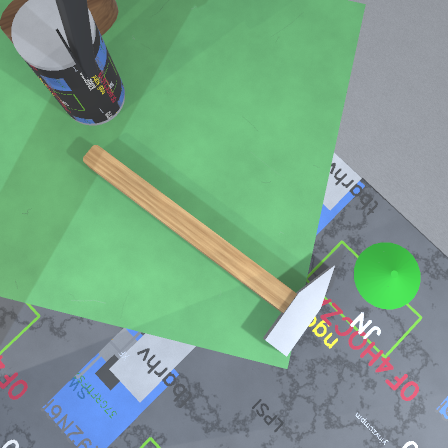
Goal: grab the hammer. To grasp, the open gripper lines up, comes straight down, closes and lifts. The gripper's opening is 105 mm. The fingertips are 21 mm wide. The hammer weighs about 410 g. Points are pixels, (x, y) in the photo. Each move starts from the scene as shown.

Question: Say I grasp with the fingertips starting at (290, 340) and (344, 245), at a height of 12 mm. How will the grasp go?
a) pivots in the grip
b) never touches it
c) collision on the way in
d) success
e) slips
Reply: c

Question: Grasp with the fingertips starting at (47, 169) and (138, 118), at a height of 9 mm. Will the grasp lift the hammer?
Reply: No

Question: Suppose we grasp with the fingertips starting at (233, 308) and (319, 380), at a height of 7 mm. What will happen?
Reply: It's held firmly, and lifts cleanly.
